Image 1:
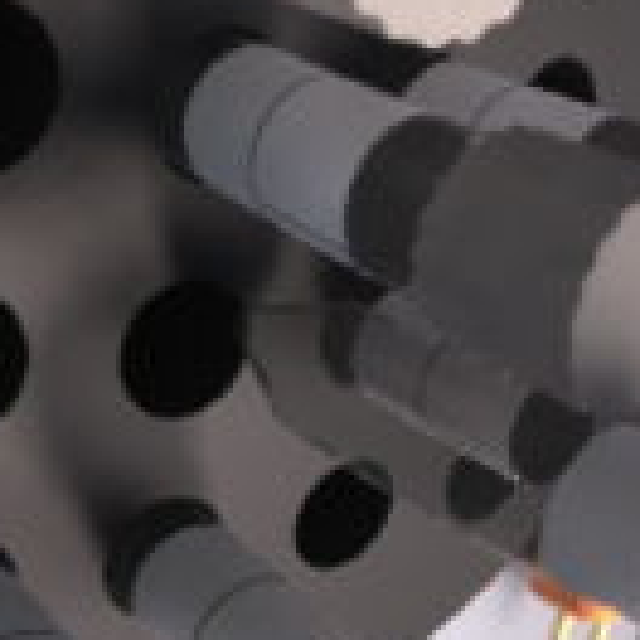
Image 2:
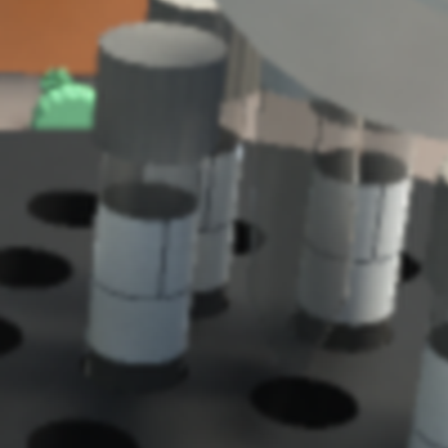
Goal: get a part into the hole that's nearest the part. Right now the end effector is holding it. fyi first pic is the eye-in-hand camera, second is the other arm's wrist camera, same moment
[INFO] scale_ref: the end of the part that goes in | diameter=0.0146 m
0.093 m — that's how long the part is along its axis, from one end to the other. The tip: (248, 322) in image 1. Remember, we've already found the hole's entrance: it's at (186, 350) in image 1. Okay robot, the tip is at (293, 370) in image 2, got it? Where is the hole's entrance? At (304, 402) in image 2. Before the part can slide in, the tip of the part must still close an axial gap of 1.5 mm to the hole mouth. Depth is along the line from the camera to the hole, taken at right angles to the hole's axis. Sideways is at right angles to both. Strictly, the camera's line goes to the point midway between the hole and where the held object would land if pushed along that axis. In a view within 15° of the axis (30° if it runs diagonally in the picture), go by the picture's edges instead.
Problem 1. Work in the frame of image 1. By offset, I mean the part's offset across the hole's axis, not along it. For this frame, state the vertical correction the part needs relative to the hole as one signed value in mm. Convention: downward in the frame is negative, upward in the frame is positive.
-6 mm

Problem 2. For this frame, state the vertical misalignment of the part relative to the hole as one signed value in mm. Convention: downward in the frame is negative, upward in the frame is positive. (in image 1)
+6 mm

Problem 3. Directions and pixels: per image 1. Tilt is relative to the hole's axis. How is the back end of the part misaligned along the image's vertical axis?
Tilted up

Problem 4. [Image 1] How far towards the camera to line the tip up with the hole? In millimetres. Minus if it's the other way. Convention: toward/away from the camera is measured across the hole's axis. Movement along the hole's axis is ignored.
3

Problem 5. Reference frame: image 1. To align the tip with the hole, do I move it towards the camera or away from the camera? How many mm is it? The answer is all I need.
Towards, 3 mm
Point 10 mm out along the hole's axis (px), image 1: (244, 393)
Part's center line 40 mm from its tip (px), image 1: (544, 481)
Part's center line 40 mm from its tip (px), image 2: (309, 121)
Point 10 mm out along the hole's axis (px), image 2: (312, 342)
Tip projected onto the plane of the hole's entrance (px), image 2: (291, 379)
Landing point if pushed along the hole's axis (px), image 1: (240, 317)
